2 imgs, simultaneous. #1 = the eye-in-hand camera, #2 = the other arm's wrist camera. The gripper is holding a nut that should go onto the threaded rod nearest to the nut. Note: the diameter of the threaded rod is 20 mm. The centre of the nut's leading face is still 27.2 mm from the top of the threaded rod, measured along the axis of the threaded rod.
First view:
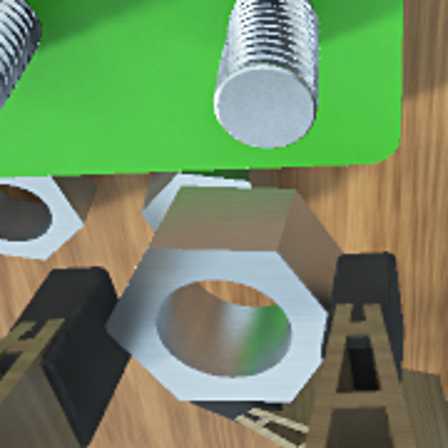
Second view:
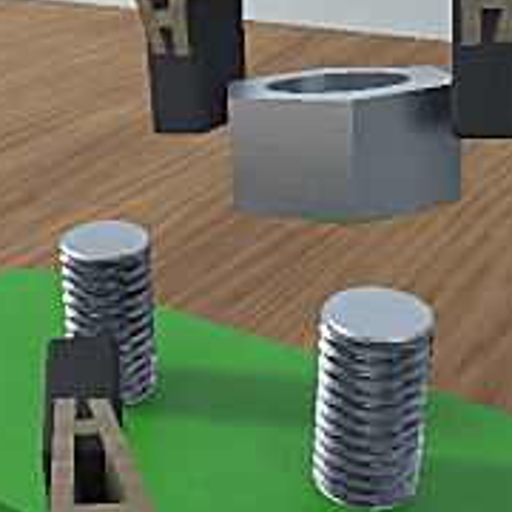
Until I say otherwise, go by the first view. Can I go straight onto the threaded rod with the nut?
No. Tilt the nut's back end 8 degrees to the right and 4 degrees further from the camera, pivoting on its leading end. Move the nut 14 mm nearer to the camera. Then guide it straight on.
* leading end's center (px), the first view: (248, 262)
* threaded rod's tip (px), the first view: (266, 109)
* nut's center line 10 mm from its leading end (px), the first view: (235, 300)
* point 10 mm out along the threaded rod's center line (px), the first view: (263, 139)
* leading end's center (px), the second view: (338, 192)
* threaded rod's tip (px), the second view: (378, 311)
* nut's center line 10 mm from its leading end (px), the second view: (337, 128)
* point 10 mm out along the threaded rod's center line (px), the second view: (382, 261)
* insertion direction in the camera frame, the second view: [0.05, 0.90, 0.43]
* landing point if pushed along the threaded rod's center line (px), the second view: (329, 343)
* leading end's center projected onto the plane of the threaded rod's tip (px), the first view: (258, 168)
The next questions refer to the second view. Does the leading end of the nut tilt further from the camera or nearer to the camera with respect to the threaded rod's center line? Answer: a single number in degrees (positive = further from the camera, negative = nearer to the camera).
-8
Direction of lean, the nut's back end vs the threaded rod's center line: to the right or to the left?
left
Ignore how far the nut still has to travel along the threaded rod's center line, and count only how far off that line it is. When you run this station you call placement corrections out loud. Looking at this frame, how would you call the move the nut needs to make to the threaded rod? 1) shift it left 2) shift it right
2
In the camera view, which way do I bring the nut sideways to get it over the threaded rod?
To the right
